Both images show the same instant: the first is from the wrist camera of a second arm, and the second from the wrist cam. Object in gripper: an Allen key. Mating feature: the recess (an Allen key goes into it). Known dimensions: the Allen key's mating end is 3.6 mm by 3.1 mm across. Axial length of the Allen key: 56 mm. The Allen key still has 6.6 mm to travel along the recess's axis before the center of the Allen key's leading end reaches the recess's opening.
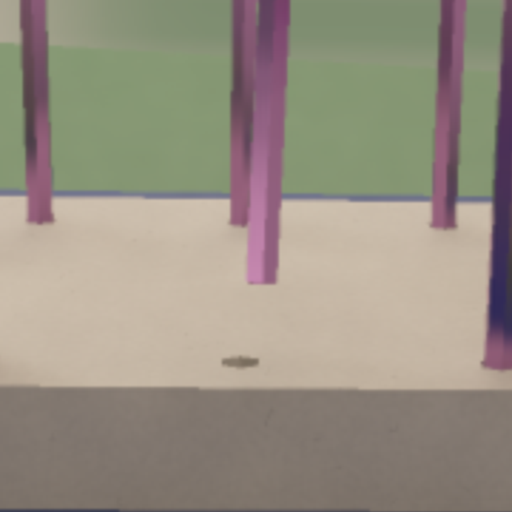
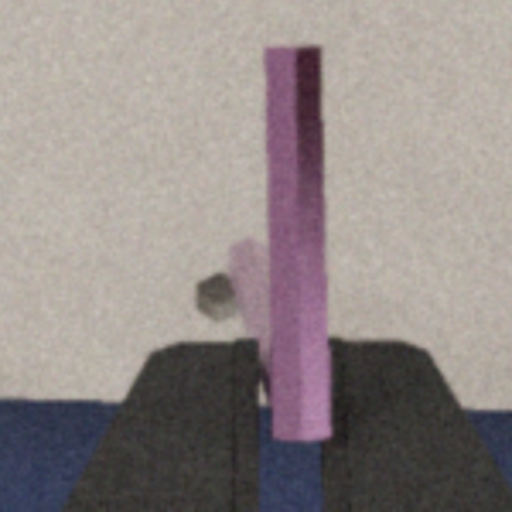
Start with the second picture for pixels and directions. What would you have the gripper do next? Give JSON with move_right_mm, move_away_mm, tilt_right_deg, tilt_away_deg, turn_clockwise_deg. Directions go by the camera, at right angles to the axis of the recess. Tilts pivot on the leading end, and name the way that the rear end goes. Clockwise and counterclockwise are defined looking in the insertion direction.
{"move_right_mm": -2.2, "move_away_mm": 5.1, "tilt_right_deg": -3, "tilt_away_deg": 10, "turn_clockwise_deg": 2}

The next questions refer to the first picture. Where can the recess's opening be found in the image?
(240, 362)

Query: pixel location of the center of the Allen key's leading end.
(261, 283)

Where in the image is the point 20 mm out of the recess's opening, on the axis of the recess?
(241, 159)

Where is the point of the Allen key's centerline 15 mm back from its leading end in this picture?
(268, 130)

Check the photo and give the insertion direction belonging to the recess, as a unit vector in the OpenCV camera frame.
[-0.02, 0.93, 0.36]

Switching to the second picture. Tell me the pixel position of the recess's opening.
(219, 297)

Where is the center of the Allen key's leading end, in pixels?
(248, 259)

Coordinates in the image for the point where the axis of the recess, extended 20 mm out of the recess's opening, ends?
(219, 394)

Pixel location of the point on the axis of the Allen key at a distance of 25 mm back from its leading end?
(268, 314)

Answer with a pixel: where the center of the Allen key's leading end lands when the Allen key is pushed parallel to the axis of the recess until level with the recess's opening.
(247, 231)

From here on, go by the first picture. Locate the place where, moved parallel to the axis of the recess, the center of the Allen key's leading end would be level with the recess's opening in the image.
(260, 347)

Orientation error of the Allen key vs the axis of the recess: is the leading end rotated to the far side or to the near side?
Near side

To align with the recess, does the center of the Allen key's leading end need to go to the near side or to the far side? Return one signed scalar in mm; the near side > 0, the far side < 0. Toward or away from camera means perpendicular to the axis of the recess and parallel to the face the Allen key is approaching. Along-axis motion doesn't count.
5.2
